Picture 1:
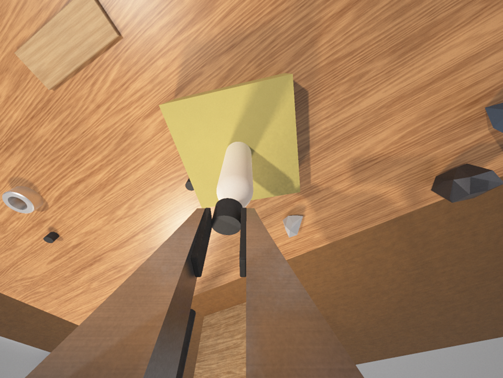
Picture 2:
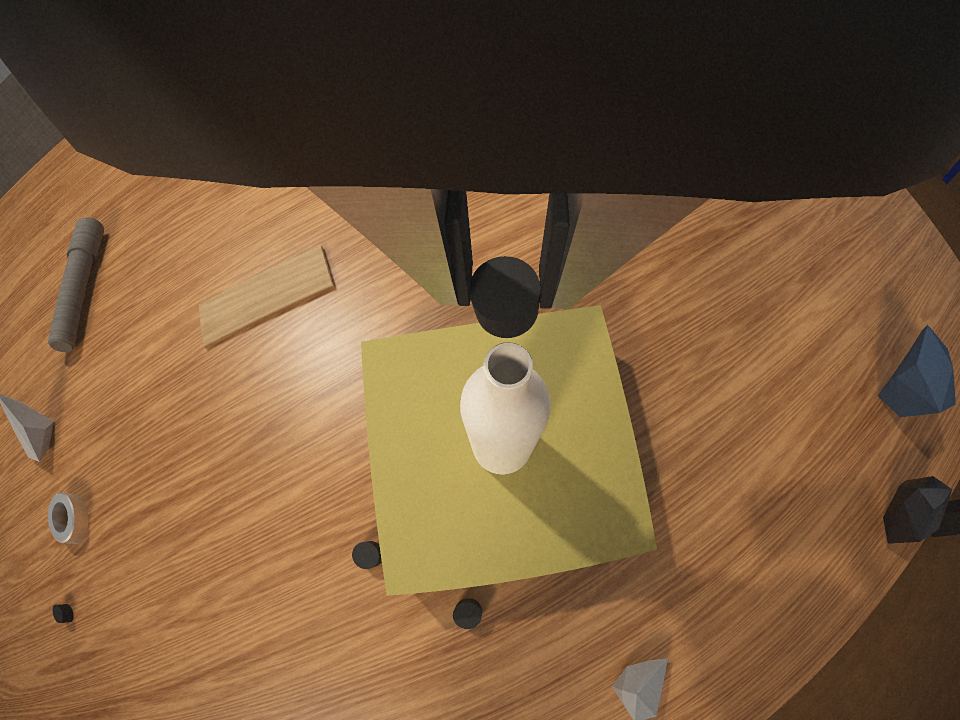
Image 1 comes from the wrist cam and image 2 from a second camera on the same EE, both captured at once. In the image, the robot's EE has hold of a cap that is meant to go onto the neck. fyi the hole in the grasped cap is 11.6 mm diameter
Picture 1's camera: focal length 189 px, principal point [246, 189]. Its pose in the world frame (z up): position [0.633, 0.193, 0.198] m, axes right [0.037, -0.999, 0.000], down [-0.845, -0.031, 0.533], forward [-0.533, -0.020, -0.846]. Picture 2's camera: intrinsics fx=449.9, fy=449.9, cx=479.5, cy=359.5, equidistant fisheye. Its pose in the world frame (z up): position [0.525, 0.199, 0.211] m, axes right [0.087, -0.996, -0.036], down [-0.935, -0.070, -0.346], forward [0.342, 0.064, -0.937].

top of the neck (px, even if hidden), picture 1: [231, 224]
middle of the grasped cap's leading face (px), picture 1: [229, 207]
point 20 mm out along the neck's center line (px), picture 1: [229, 252]
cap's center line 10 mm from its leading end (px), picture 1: [226, 222]
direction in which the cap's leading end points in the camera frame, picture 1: [0.05, -0.64, 0.77]
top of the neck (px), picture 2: [508, 364]
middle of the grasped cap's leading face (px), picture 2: [506, 308]
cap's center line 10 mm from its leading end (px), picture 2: [505, 292]
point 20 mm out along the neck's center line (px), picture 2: [510, 327]
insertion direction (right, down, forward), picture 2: [0.04, 0.35, 0.94]
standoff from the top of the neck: 2 mm
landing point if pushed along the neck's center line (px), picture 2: [506, 311]
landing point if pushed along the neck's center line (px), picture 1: [229, 205]
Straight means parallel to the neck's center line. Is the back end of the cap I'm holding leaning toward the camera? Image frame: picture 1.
No.
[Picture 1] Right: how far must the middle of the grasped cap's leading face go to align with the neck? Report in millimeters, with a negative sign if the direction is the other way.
2
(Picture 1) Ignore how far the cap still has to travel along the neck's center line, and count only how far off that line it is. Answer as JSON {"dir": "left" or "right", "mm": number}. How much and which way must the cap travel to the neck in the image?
{"dir": "right", "mm": 2}
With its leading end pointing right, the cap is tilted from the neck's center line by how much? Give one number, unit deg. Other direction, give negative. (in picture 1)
2
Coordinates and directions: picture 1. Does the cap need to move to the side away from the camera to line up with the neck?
Yes
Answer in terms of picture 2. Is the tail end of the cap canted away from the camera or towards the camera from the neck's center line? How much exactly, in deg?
towards, 8 degrees
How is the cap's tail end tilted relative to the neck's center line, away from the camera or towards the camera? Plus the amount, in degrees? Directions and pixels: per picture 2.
towards, 8 degrees
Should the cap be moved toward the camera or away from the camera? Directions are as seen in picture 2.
toward the camera
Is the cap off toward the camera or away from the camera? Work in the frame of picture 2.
away from the camera
